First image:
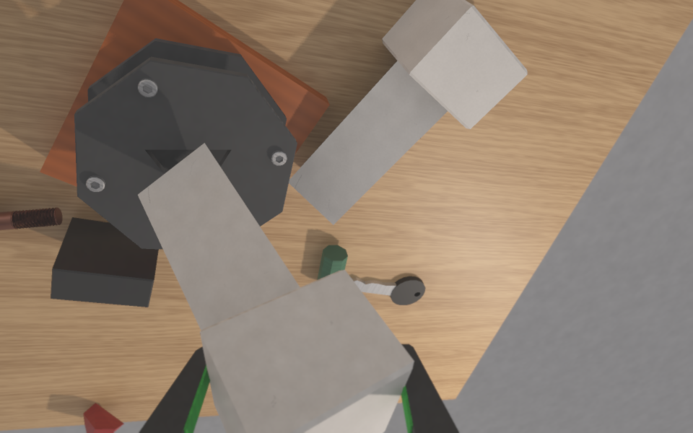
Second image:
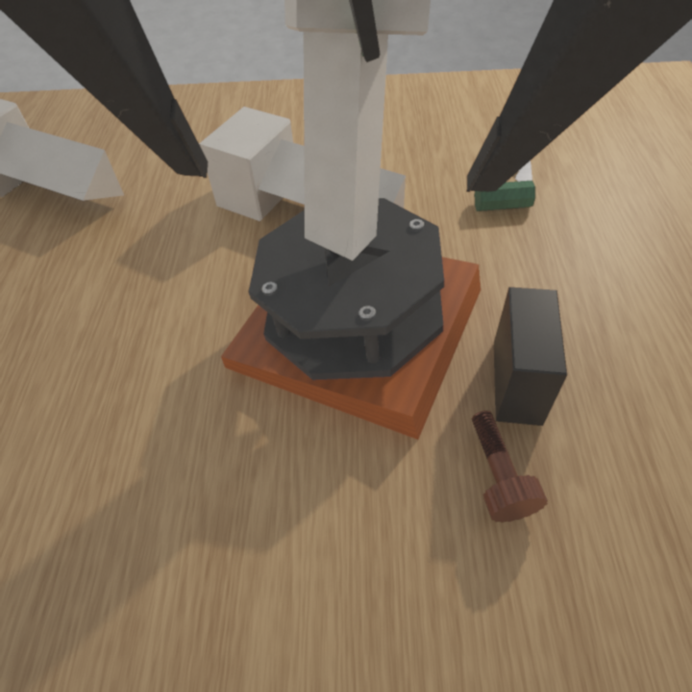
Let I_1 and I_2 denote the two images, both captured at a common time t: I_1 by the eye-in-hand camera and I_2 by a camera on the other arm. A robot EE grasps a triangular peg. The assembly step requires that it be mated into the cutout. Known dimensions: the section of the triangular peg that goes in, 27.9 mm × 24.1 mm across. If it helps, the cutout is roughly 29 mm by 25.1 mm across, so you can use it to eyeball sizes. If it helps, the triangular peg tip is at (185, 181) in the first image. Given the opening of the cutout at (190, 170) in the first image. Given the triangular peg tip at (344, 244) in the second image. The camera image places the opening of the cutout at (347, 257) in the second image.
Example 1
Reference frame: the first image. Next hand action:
Tilt the triangular peg's back end 20° left and 10° toward the camera, pivoting on its tip. Roll it 36° clockwise, as seen from its back end. Shift the triangular peg 1 mm right. Then push it straight in.
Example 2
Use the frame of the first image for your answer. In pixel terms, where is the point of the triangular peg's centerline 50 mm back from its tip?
(245, 285)
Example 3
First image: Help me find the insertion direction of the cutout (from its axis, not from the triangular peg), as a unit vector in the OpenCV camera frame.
[-0.26, -0.54, 0.80]
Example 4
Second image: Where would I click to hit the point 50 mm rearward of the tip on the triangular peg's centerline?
(348, 98)
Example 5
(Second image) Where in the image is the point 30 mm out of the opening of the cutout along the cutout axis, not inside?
(336, 192)
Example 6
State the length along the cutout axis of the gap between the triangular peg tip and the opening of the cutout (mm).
8 mm
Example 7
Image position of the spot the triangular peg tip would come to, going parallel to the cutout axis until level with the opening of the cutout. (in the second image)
(347, 260)
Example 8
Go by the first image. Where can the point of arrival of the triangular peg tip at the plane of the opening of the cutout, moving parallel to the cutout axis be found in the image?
(186, 170)
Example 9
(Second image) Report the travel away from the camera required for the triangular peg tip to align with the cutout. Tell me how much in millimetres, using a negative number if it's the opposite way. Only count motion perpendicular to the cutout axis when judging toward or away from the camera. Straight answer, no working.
1
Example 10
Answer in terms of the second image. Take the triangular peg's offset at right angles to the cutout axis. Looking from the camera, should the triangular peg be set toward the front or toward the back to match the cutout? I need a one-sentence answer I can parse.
It should be set toward the back.
